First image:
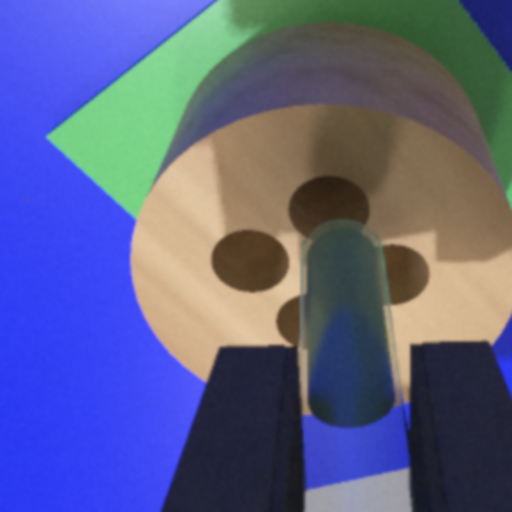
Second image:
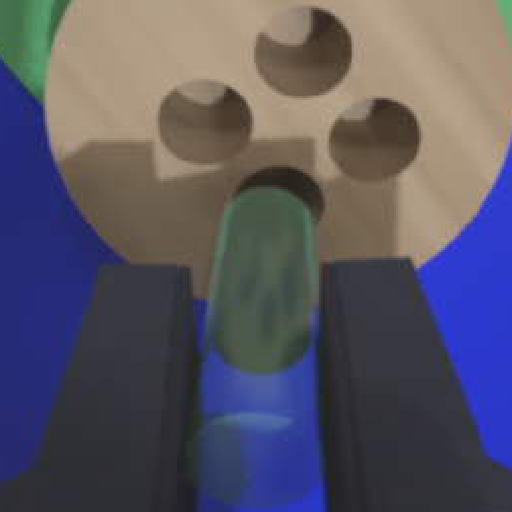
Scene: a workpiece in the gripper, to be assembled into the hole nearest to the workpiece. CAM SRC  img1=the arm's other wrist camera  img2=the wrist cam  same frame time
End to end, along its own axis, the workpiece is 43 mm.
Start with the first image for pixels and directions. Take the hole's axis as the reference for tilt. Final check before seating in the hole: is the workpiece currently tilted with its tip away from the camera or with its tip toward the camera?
It is tilted with its tip 4° toward the camera.

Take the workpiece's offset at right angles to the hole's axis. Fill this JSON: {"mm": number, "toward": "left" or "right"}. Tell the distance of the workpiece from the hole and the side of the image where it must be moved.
{"mm": 1.8, "toward": "left"}

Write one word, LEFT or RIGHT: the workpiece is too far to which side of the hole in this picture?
RIGHT

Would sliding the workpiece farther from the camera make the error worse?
Yes

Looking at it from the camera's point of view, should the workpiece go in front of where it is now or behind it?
front

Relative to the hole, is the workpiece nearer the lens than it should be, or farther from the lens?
Farther

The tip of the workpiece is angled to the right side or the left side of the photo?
It is angled to the left side.
